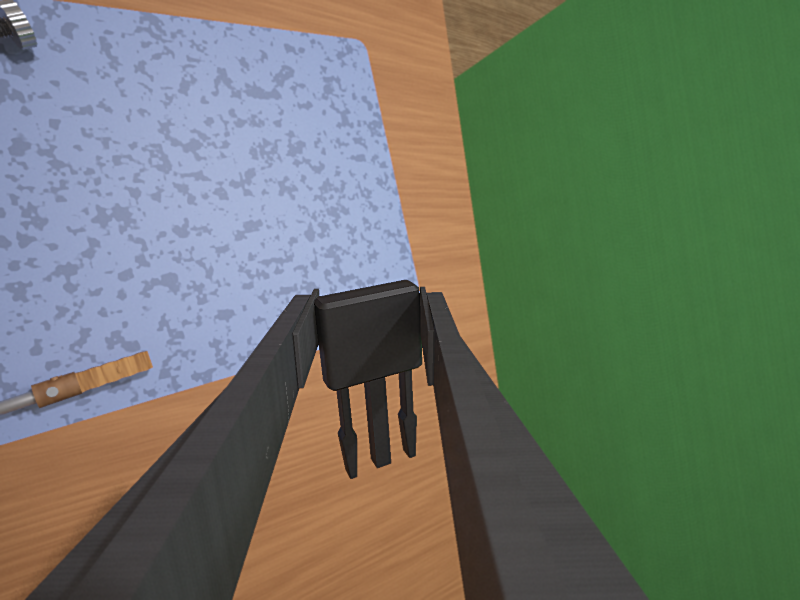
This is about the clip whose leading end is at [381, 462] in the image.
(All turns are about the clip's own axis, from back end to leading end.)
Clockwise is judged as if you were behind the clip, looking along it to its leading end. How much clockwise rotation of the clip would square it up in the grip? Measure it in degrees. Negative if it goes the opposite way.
24
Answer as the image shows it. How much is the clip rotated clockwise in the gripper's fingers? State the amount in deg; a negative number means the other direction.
-24
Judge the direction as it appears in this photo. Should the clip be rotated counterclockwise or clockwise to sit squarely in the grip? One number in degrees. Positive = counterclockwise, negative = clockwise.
-24
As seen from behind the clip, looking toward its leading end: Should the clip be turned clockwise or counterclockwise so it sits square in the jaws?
Clockwise
